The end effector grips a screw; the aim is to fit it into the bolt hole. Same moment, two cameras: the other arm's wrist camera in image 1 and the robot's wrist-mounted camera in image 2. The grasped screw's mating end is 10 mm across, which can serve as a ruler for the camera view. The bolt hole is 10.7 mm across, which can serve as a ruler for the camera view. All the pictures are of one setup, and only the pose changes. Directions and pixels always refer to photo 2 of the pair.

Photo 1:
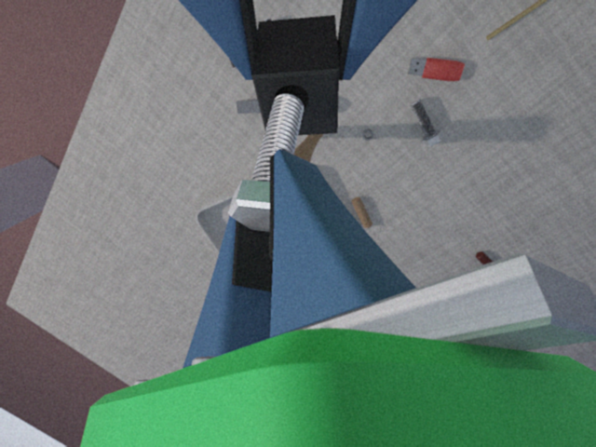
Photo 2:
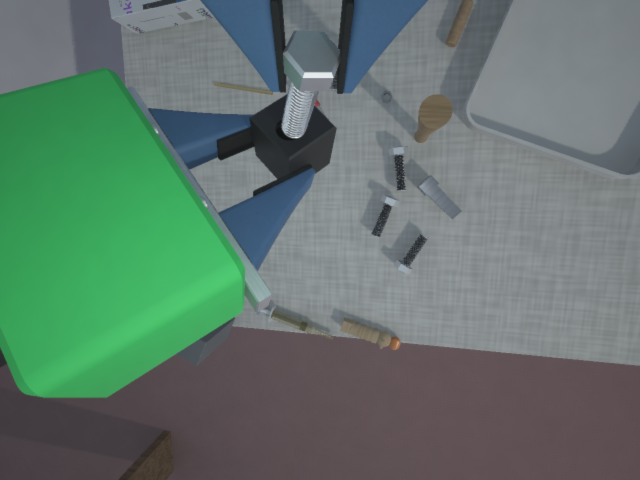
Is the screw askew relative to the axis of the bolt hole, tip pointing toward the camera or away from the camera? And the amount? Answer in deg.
Away, 6 degrees
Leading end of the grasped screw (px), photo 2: (293, 127)
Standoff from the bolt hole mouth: 0.9 mm

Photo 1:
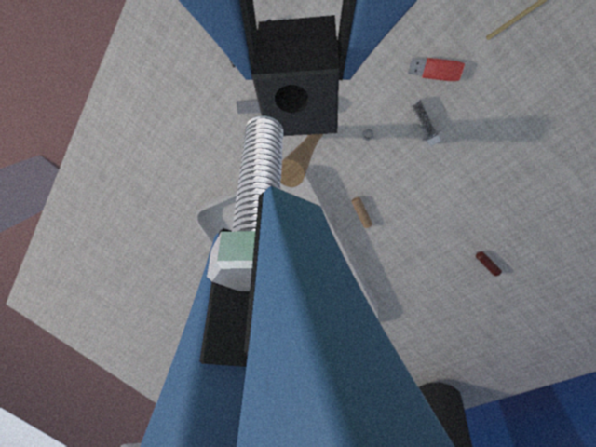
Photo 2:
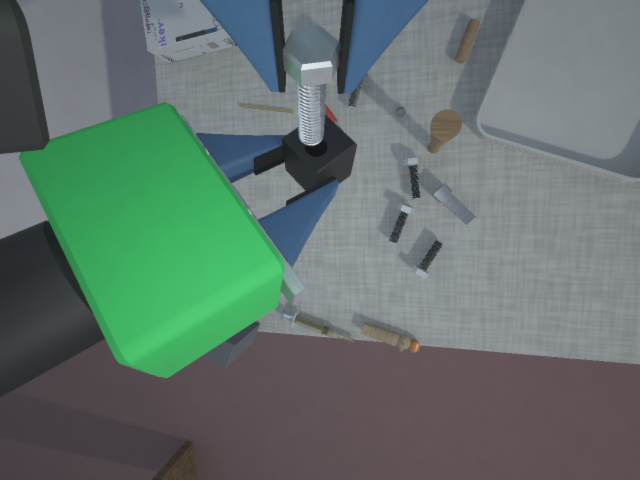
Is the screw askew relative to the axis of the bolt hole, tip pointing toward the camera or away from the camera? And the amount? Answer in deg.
0 degrees
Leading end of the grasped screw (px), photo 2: (311, 135)
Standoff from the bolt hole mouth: 20.6 mm
